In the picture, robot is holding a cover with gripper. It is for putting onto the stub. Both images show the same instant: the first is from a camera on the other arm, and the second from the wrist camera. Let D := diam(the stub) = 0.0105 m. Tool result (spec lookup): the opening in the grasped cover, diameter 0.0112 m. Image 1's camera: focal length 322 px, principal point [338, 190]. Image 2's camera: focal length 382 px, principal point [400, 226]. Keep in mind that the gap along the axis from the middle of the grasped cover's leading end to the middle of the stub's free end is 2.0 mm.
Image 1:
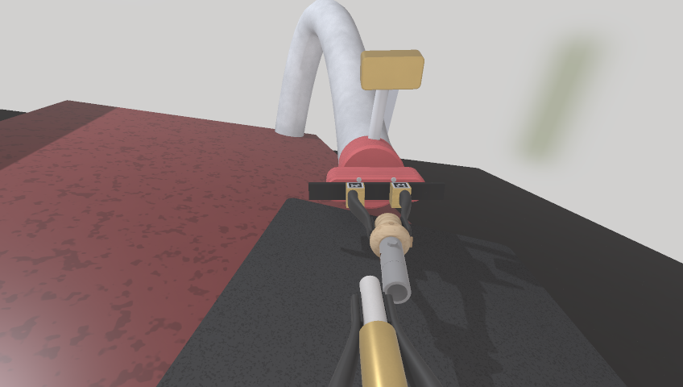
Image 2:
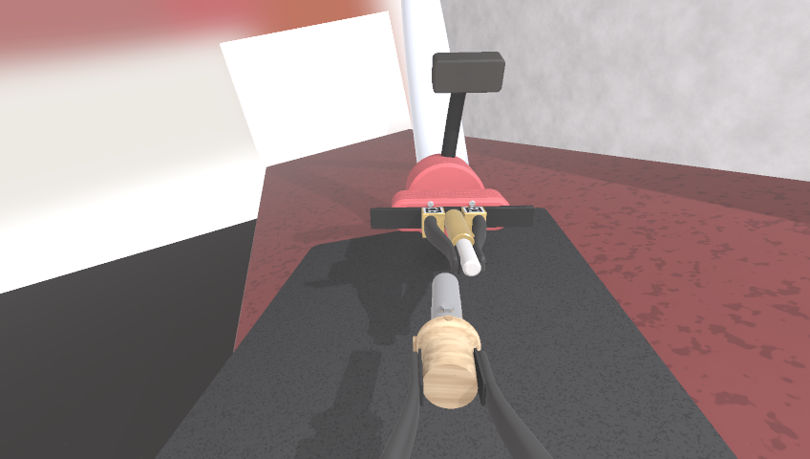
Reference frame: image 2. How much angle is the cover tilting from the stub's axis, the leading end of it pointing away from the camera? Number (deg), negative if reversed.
1
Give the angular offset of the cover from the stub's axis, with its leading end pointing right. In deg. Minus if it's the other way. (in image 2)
4
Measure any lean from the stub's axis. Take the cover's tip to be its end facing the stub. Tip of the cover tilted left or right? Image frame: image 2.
Right
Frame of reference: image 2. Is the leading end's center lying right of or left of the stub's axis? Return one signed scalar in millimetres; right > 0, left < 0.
-17.0
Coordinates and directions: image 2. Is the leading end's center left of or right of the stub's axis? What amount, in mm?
left, 17.0 mm
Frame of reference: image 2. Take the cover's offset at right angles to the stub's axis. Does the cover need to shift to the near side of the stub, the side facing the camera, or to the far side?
near
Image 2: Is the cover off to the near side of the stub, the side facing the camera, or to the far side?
far
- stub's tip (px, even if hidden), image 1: [369, 282]
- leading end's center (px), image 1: [397, 292]
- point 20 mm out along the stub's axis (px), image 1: [366, 261]
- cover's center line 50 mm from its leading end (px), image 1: [390, 245]
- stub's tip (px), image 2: [472, 269]
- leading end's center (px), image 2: [445, 284]
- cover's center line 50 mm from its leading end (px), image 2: [447, 338]
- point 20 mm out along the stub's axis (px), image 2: [478, 286]
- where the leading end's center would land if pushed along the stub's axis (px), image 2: [445, 282]
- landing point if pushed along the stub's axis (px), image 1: [397, 295]
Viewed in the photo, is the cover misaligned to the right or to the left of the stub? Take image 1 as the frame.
Right
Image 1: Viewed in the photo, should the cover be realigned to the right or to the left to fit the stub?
Left
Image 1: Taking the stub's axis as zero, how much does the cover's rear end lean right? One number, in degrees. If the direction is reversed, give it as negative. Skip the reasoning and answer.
5
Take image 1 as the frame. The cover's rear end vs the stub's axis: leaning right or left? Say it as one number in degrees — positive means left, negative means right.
-5
